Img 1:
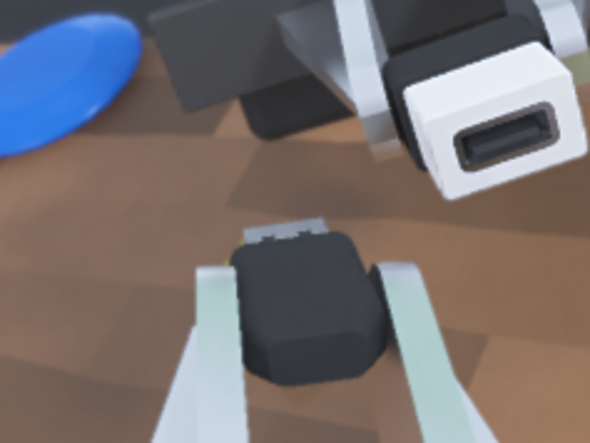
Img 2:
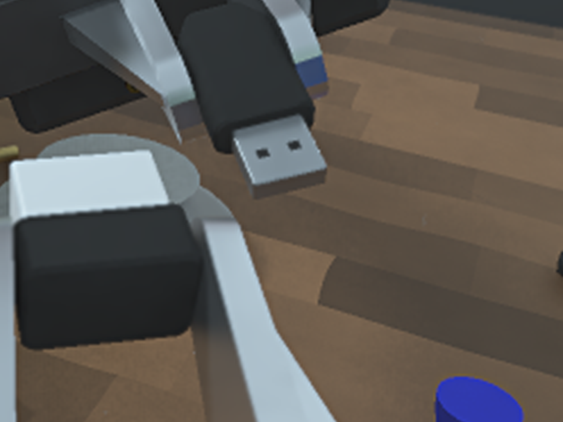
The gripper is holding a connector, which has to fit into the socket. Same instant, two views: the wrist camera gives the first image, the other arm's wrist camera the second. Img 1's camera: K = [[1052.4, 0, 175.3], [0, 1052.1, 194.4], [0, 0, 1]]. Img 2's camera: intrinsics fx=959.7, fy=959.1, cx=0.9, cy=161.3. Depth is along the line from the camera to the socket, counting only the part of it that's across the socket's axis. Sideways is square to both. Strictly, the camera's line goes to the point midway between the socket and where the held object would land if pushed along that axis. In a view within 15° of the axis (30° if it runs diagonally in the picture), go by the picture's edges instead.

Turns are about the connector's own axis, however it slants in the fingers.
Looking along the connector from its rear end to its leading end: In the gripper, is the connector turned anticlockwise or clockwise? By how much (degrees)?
Anticlockwise, 7°
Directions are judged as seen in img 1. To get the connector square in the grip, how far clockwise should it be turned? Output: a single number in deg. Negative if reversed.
7
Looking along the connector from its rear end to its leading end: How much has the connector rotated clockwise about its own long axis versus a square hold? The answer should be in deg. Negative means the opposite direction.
-7
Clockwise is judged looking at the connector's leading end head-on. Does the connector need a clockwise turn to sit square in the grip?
No
